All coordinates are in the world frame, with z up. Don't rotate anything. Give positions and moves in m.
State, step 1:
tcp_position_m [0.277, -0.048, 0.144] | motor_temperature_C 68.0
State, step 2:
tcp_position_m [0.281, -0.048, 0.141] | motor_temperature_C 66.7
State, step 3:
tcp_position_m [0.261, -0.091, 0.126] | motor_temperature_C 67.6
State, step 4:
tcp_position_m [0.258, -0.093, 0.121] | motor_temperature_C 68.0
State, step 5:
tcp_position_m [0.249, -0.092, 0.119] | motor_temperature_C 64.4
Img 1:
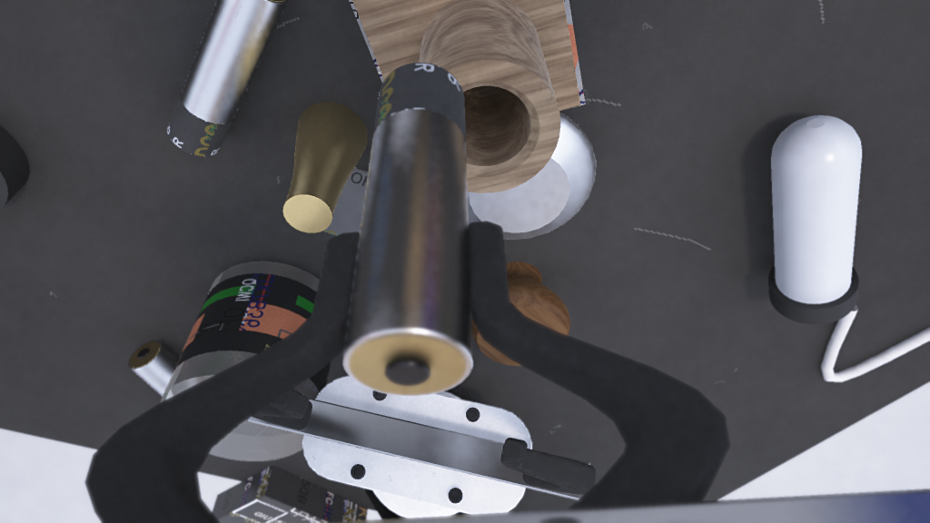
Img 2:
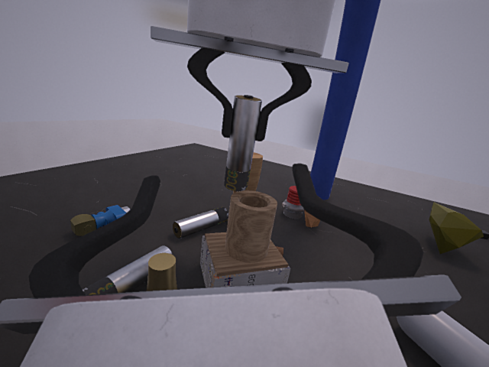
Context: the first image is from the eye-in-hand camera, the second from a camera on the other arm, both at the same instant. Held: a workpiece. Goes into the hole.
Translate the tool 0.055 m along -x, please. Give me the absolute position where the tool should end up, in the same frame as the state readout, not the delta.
[0.194, -0.092, 0.119]
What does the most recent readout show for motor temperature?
64.4 C
